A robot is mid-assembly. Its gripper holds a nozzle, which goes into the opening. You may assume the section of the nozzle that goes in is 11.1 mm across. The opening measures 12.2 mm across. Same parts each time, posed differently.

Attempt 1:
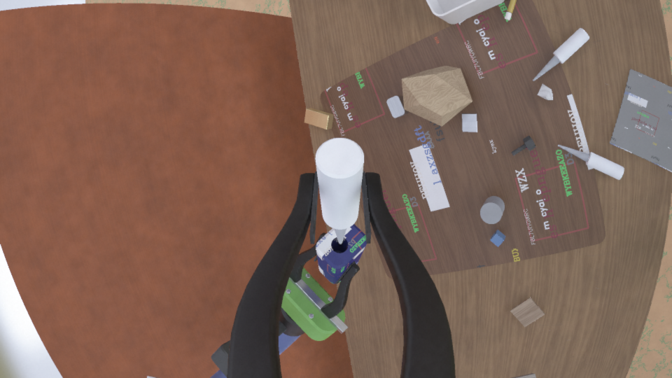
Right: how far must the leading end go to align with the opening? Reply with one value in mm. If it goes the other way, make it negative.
0.3

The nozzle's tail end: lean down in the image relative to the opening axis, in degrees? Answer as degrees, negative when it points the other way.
-5

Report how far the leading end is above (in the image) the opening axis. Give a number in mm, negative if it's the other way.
-4.1

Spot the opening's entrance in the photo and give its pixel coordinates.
(339, 244)

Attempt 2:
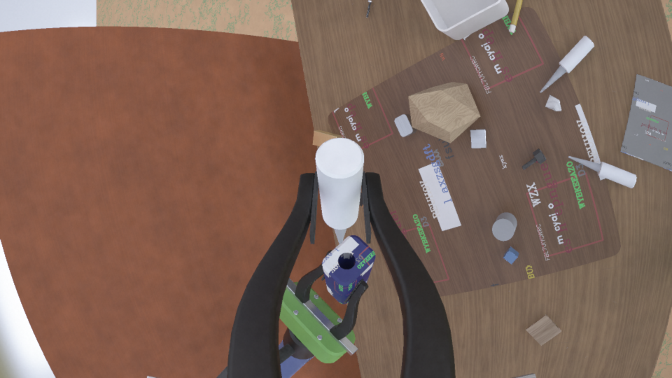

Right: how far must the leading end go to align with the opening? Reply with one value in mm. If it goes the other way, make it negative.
4.4

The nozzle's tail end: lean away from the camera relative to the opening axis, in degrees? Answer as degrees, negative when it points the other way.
0

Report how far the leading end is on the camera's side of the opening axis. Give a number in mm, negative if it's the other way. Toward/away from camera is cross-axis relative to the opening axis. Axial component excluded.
-7.0

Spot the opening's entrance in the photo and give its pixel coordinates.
(346, 261)

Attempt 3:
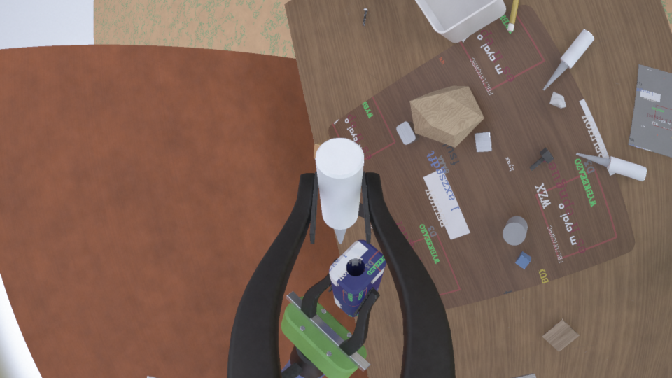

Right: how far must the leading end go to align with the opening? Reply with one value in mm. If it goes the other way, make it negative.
9.3

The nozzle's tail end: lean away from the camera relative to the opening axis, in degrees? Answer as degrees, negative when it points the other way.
-3

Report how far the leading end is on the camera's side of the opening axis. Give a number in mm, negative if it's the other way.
-15.7

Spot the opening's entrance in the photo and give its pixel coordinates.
(355, 267)
